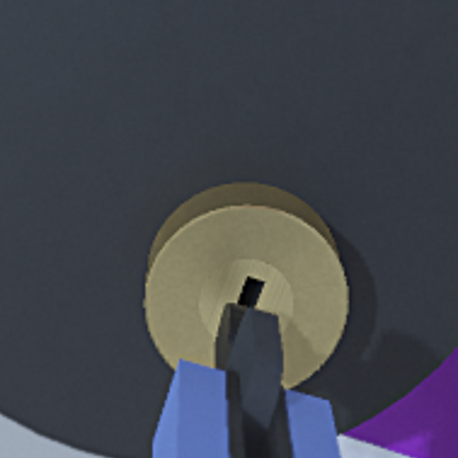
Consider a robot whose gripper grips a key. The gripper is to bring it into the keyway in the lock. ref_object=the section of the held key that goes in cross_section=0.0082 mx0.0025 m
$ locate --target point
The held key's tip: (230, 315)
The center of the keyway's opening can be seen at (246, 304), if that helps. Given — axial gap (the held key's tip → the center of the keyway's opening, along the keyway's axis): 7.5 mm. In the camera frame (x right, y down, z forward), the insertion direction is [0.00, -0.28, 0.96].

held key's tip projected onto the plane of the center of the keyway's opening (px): (229, 298)
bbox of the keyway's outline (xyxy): [227, 275, 265, 332]
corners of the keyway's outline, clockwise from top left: (247, 275), (265, 281), (245, 332), (227, 326)
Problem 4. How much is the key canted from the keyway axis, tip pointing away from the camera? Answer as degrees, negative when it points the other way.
+1.0
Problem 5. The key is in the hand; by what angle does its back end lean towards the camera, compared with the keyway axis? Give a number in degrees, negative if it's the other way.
+1.0
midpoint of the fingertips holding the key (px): (240, 416)
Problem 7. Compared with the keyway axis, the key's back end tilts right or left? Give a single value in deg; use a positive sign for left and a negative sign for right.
+0.3
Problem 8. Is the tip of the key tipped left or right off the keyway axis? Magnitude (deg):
right, 0.3°
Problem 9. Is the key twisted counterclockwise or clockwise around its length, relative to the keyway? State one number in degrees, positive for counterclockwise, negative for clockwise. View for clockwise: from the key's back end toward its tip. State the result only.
+2.7
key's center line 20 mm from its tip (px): (232, 364)
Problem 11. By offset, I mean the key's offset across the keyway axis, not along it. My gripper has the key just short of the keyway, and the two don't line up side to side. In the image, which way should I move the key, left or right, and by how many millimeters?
Right, 2.4 mm
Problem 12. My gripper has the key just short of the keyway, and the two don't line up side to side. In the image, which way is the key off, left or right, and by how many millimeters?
Left, 2.4 mm
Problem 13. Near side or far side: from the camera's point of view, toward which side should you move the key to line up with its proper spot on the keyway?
Far side
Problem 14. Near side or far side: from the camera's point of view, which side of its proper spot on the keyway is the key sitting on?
Near side
